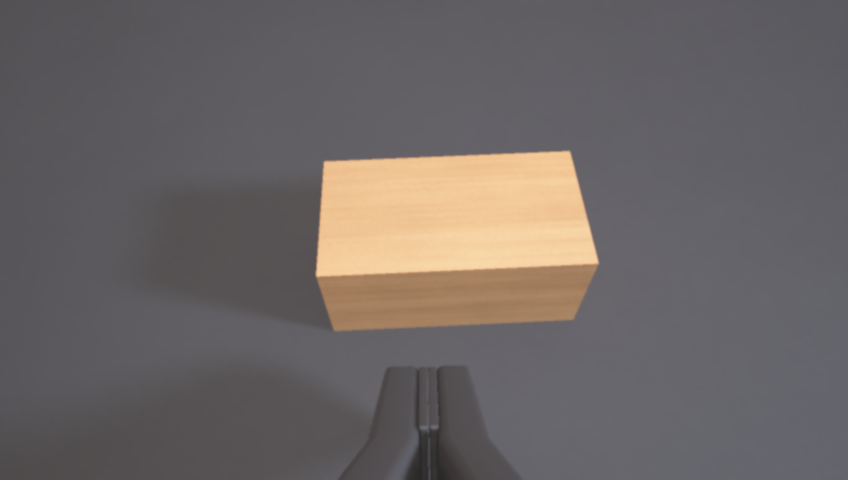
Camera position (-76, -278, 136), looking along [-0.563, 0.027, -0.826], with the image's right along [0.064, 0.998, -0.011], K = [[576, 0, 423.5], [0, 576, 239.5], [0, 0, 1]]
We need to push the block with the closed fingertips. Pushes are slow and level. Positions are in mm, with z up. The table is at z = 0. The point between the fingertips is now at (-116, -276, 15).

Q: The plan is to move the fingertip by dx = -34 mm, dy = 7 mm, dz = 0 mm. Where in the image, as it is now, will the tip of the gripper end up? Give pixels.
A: (447, 264)

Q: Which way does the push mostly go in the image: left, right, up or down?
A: up

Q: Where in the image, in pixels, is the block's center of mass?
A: (450, 242)

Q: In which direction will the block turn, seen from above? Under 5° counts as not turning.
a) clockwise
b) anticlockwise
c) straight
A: c
